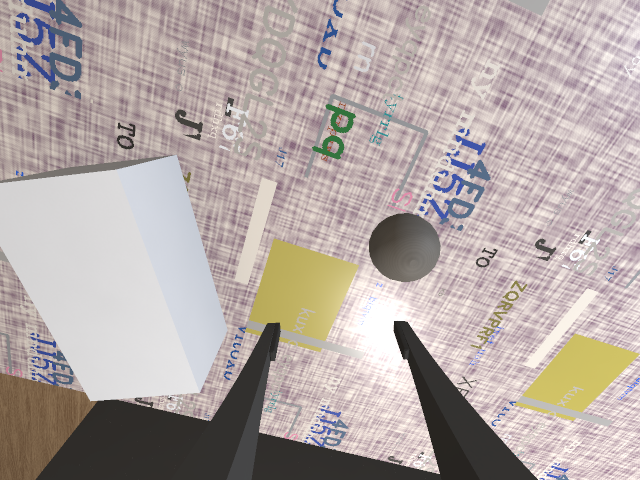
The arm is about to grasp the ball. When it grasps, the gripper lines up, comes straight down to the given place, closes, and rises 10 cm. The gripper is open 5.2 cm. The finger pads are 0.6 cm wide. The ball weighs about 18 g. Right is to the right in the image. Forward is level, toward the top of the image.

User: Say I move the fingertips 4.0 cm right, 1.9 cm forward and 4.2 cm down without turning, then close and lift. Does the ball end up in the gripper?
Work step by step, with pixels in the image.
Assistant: Open fingertips: (359, 251) and (450, 249)
Their height above the table: 2.1 cm
Way in: clear.
The fingers overlap it by 1.8 cm from their tips.
Width at the pads: 3.8 cm
Once gripped, the pads press on it about 10° from head-on.
Weight: about 18 g
Center of mass: (403, 247), 0.1 cm horizontally from the middle of where it's gripped
The pads can hold that.
Answer: Yes

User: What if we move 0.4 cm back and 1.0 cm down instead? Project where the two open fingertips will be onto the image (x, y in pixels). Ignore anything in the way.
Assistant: (283, 319) and (388, 317)

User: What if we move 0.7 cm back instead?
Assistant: (281, 338) and (392, 336)

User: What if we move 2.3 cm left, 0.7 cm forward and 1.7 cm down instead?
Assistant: (239, 292) and (342, 291)

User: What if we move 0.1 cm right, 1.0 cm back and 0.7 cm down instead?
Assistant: (285, 334) and (389, 332)

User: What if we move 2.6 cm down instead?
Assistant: (286, 295) and (382, 294)

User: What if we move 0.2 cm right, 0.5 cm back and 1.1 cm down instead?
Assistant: (287, 319) and (391, 318)

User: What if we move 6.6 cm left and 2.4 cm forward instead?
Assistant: (125, 280) and (245, 278)
